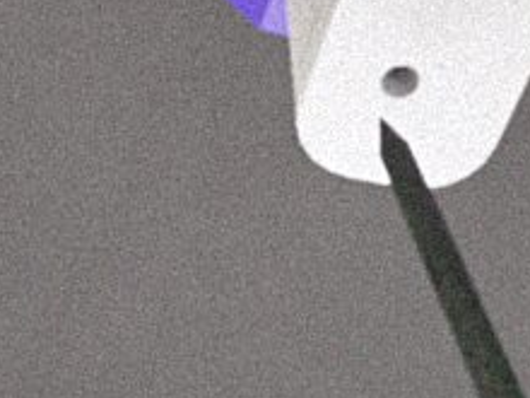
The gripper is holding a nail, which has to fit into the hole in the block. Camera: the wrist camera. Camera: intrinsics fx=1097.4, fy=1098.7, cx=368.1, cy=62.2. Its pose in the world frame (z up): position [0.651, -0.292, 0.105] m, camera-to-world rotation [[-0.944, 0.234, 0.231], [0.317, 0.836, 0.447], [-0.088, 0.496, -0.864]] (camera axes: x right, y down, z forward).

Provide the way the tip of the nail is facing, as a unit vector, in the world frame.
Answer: [0.29, -0.25, -0.93]
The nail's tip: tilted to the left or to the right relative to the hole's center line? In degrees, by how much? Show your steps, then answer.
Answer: Tip at [380, 117]
20 mm back along its center line: [465, 314]
If it were straight, that would be at [417, 305]
The difference has a component of 45.5 px to the right
At about 15.62 px/mm, that's 45.5 / 15.62 = 2.9 mm
Its tail end leans asin(2.9 / 20) = 8° that way, so its tip points to the left
Answer: 8 degrees left
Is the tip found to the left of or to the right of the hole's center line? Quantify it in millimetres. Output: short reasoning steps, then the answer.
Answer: Tip at [380, 117], hole at [401, 84]
Gap along the axis ≈ 7.0 mm
Pushed straight in, it lands at [370, 68]
Its miss has a component of 26.7 px to the left
Scale that way ≈ 11.87 px/mm
Offset = 26.7 / 11.87 = 2.2 mm
Answer: 2.2 mm left
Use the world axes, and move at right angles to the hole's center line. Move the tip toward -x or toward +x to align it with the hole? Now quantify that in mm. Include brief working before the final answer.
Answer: Move to the right ≈ 2.2 mm, along [-0.98, 0.13, -0.18]
Move away from the viewer ≈ 2.2 mm, along [0.15, 0.98, -0.10]
x: 2.2 × -0.98 + 2.2 × 0.15 = -1.8 mm
Answer: 1.8 mm -x
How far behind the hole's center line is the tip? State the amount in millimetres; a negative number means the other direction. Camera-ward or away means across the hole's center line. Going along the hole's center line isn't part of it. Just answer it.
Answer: -2.2
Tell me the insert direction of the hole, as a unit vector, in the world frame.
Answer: [0.16, -0.13, -0.98]
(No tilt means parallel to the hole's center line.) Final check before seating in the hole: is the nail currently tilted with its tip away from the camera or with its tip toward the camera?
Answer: It is tilted with its tip 6° toward the camera.
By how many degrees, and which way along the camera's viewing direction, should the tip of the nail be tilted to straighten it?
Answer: 6° away from the camera
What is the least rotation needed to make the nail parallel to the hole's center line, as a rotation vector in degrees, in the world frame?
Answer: [7, 7, 0]
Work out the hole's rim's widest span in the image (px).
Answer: 42
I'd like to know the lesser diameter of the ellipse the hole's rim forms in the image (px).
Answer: 34
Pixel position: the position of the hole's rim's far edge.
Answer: [404, 100]
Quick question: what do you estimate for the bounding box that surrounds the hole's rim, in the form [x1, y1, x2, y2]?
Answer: [380, 67, 422, 101]
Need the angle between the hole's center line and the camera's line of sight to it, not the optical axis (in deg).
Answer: 36
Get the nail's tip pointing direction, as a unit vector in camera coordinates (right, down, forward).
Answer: [-0.27, -0.60, 0.76]
